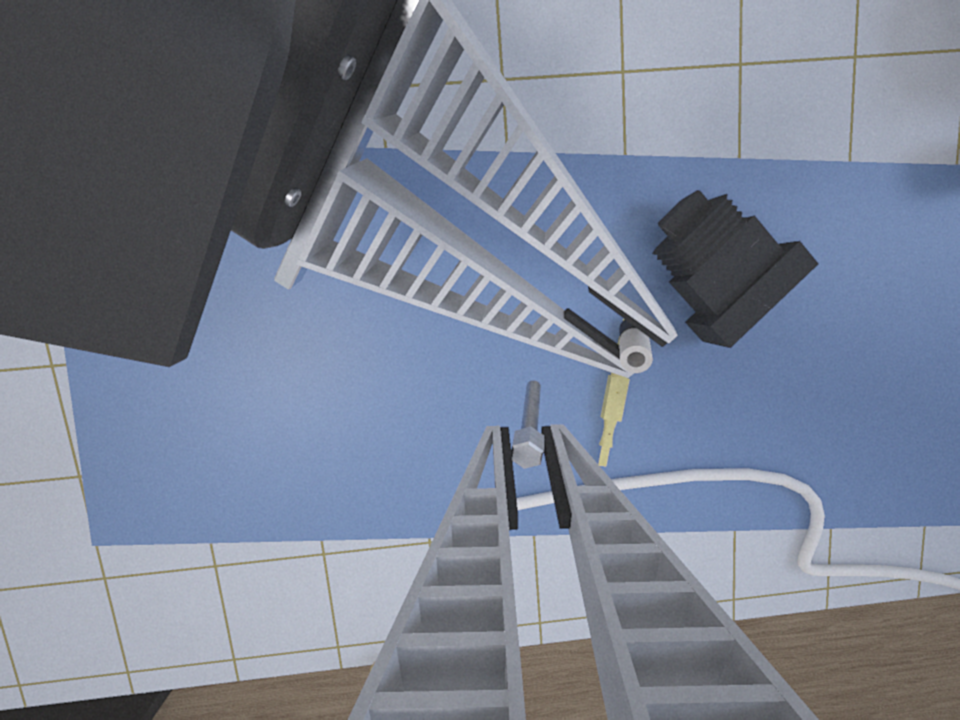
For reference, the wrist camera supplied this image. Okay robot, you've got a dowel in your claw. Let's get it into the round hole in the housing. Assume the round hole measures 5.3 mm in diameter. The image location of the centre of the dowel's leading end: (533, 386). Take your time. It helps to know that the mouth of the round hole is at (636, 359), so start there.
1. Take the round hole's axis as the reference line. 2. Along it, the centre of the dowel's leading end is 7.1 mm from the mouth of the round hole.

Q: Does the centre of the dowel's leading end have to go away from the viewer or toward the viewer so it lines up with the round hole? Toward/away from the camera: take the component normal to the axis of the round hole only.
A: toward
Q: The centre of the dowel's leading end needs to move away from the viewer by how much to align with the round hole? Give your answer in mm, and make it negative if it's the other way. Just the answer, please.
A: -9.1
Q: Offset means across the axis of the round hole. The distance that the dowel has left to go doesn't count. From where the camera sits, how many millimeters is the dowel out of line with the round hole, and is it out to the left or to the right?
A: 28.9 mm, to the left
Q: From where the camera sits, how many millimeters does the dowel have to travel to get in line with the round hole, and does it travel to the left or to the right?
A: 28.9 mm, to the right
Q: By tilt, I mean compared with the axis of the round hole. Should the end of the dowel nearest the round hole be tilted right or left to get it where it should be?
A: right
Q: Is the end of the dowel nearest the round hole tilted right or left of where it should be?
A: left
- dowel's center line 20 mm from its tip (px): (529, 425)
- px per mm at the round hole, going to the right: 3.6
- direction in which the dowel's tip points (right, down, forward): [0.16, -0.47, 0.87]
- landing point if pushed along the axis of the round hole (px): (536, 375)
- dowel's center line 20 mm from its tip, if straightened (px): (522, 424)
